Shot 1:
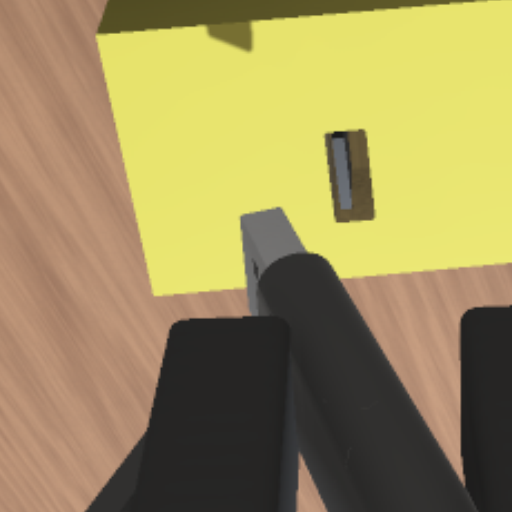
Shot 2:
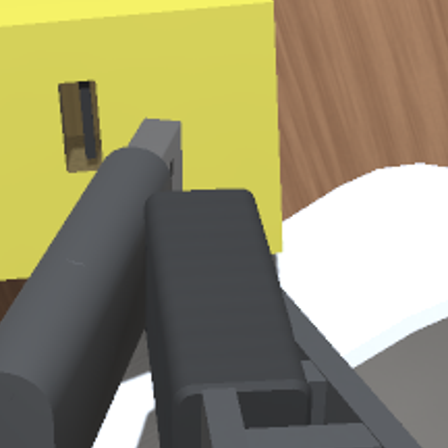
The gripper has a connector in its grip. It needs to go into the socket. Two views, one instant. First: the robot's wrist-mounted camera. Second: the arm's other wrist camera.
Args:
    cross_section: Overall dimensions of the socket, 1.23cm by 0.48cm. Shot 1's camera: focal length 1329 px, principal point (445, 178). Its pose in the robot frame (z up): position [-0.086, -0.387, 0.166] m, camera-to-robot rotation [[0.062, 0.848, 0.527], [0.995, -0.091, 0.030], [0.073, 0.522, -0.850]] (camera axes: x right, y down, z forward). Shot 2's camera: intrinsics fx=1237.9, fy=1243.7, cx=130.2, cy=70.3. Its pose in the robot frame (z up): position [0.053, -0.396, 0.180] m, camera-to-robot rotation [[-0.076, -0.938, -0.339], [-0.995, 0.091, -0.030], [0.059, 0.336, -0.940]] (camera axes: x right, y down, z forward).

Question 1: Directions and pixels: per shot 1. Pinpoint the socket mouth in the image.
(350, 177)
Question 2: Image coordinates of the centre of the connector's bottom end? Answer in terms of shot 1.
(264, 258)
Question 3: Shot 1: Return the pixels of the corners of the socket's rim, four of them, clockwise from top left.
(323, 132), (365, 129), (375, 219), (335, 223)
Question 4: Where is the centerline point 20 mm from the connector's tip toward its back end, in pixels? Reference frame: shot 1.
(321, 367)
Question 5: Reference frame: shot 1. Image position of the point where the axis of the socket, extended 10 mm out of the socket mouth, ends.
(351, 225)
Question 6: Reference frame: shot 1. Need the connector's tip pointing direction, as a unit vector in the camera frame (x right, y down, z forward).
[-0.38, -0.46, 0.80]
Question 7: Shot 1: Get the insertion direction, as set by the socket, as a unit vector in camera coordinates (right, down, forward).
[-0.07, -0.52, 0.85]
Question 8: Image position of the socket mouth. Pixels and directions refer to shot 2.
(81, 127)
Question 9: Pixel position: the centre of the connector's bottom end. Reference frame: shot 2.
(163, 166)
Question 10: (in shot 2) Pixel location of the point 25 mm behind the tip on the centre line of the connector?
(105, 276)
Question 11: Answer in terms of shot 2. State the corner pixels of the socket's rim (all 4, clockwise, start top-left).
(57, 83), (95, 79), (103, 169), (66, 173)
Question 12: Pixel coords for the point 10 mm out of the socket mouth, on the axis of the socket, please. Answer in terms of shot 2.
(82, 159)
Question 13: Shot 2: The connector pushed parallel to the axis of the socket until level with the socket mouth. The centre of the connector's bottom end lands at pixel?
(153, 119)
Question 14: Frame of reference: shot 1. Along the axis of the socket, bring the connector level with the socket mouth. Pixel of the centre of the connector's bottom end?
(269, 185)
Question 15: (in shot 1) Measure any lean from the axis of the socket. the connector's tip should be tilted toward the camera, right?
yes
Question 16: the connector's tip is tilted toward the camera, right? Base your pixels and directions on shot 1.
no
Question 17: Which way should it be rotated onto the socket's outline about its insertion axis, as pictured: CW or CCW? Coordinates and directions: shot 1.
CCW
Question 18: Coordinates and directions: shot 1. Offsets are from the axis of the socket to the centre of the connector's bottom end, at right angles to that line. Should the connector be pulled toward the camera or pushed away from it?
pulled
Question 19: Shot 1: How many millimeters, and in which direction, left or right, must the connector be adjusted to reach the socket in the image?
9 mm, right
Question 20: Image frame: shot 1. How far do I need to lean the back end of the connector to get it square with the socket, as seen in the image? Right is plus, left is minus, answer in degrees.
-18°
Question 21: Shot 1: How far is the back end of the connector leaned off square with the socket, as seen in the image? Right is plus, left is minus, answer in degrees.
18°
